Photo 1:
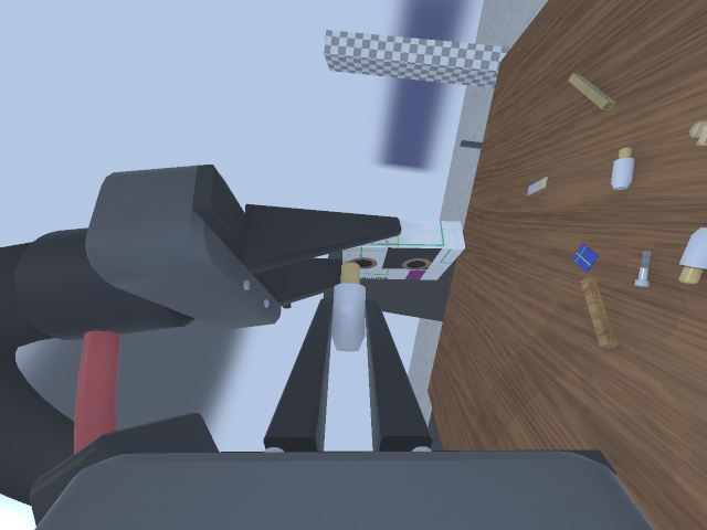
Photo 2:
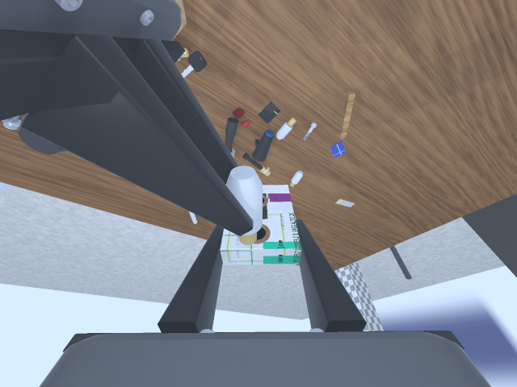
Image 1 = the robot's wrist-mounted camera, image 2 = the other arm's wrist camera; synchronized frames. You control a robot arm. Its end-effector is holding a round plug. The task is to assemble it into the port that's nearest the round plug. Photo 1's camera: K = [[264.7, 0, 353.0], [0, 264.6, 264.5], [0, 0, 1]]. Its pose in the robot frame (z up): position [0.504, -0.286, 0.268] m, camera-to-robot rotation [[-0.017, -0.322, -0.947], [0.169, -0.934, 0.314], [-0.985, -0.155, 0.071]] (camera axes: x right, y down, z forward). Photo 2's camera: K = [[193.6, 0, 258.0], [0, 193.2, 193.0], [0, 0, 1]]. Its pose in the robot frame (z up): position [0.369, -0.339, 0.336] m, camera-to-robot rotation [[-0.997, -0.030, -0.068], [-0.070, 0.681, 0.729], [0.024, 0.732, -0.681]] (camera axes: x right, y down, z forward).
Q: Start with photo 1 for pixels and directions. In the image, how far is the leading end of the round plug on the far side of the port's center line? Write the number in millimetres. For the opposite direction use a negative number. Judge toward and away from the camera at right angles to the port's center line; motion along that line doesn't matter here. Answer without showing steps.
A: -5.1
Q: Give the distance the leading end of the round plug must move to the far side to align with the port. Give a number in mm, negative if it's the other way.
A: 5.1
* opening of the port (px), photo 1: [362, 263]
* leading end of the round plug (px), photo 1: [350, 263]
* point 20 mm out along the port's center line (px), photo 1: [363, 297]
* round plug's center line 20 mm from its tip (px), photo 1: [349, 299]
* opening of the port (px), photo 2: [256, 232]
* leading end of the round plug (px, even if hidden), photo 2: [248, 239]
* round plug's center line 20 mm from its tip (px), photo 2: [246, 214]
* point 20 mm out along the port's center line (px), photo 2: [256, 208]
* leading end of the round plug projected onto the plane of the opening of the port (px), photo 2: [248, 242]
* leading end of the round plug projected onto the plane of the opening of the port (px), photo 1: [350, 259]
